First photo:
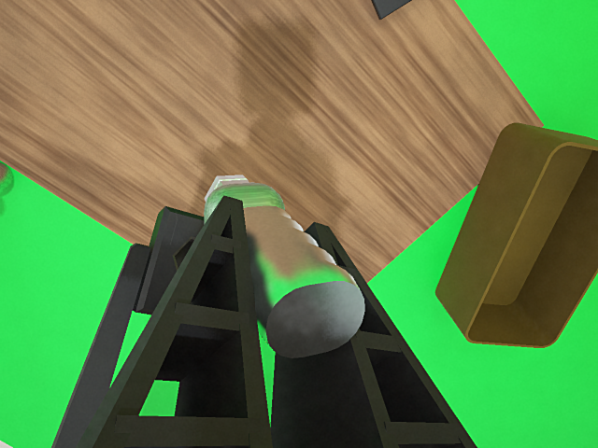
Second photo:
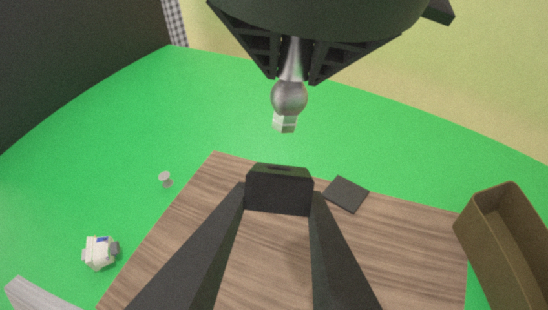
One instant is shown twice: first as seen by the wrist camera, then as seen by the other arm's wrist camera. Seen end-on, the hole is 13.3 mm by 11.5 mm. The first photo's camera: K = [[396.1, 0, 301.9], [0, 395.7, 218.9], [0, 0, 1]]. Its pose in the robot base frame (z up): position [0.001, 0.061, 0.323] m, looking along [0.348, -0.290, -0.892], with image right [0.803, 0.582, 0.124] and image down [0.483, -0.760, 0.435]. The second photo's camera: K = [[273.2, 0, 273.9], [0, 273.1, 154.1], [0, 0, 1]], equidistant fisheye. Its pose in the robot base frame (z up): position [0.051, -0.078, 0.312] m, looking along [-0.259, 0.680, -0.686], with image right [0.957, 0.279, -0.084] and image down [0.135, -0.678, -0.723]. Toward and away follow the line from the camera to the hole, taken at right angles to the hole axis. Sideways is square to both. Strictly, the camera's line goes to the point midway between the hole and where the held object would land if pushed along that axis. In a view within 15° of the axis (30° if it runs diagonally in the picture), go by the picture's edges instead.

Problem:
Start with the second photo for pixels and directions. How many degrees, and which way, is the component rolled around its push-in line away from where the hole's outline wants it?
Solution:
22° counterclockwise.

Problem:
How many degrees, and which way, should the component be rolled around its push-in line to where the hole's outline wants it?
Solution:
22° clockwise.

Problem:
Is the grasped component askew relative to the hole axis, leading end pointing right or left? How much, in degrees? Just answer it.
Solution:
left, 3 deg

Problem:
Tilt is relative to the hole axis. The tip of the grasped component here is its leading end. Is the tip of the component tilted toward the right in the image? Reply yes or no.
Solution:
no

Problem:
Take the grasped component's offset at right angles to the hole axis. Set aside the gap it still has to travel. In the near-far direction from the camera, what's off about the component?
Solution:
It's too far from the camera.

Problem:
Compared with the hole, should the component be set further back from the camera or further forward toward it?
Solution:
Further forward

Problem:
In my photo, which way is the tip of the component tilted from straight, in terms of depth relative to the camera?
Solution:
Away from the camera

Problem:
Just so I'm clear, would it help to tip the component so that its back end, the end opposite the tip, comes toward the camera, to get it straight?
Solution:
No
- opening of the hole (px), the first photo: (198, 261)
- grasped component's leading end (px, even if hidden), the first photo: (229, 196)
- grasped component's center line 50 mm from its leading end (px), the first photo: (298, 293)
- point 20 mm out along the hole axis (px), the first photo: (217, 257)
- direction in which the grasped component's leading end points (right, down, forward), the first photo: [-0.36, -0.34, 0.87]
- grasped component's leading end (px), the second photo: (283, 127)
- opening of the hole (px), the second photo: (279, 168)
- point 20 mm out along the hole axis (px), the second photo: (284, 123)
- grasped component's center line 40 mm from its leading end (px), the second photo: (296, 49)
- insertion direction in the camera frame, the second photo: [-0.11, 0.99, 0.11]
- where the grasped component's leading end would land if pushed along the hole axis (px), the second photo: (279, 163)
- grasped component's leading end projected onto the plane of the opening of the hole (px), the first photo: (211, 207)
